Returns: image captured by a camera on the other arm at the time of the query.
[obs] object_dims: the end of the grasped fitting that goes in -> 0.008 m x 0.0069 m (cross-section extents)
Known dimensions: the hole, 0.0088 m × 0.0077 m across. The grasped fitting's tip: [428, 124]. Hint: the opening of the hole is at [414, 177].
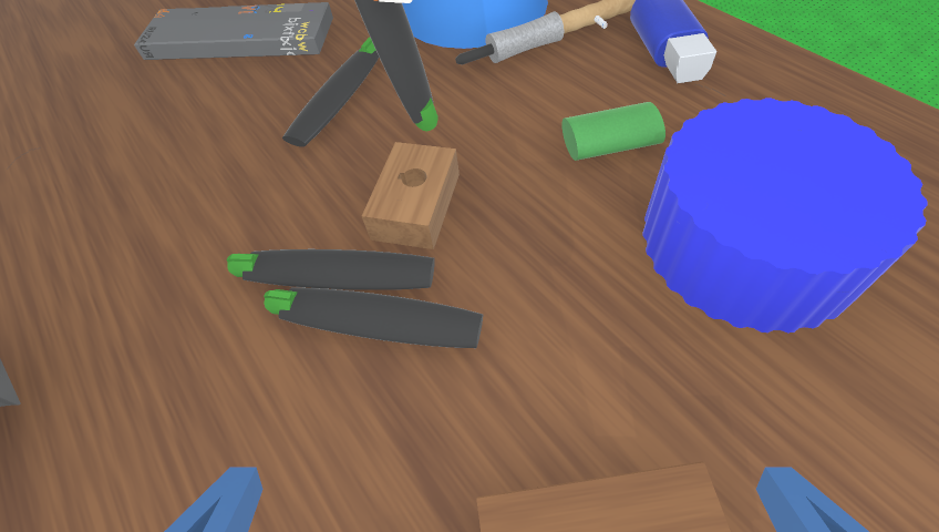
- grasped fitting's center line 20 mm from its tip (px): [405, 68]
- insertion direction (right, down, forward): [0.07, 0.57, 0.82]
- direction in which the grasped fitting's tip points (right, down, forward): [0.24, 0.52, 0.82]
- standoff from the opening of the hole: 11.1 mm
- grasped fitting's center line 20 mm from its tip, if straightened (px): [418, 65]
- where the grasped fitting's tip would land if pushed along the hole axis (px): [433, 153]

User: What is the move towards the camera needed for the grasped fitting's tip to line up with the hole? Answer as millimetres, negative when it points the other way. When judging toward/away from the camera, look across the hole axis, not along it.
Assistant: +8.9

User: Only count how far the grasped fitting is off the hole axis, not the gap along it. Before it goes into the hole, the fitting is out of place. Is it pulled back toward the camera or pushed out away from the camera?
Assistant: Pushed out

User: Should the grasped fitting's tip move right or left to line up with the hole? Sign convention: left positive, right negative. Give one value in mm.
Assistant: +7.4

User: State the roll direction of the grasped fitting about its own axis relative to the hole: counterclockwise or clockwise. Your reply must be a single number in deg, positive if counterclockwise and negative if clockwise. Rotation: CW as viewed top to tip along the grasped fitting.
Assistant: -15

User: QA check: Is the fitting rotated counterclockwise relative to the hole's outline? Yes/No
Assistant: No

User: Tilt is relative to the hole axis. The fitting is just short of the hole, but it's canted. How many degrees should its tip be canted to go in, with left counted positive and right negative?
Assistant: +10°

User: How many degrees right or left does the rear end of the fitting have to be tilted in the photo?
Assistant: 10° right.
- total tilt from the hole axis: 10°
